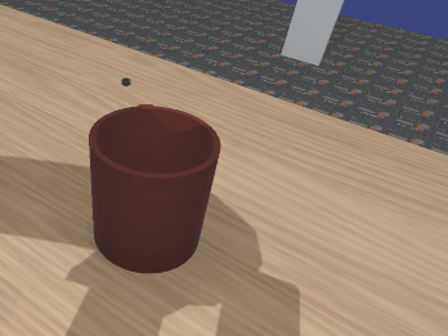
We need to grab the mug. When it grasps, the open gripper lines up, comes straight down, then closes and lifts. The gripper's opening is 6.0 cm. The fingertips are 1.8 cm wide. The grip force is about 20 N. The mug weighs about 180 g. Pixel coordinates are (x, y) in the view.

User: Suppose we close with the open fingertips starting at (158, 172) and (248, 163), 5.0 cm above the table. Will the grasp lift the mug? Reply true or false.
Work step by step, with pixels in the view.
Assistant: Way in: clear.
The fingers overlap it by 2.6 cm from their tips.
Width at the pads: 0.4 cm
Once gripped, the pads press on it about 5° from head-on.
Weight: about 180 g
Center of mass: (149, 190), 3.4 cm horizontally from the middle of where it's gripped
The pads can hold that.
Answer: true
